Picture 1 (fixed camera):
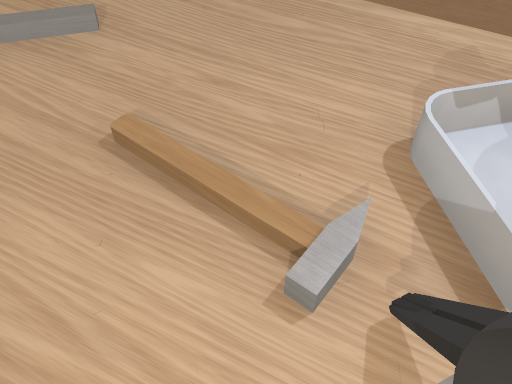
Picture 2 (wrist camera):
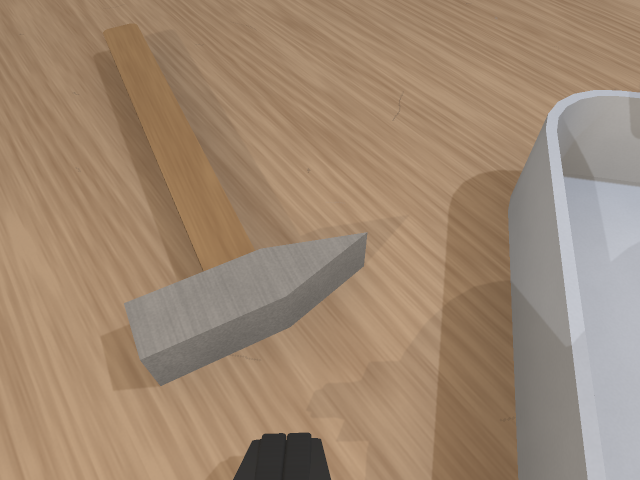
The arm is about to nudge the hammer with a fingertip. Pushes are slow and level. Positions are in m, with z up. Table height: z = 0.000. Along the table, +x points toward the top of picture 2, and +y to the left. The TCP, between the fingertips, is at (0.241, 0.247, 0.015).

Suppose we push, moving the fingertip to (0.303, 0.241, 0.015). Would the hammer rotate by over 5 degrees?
Yes

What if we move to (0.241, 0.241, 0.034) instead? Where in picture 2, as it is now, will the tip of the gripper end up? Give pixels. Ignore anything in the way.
(307, 422)
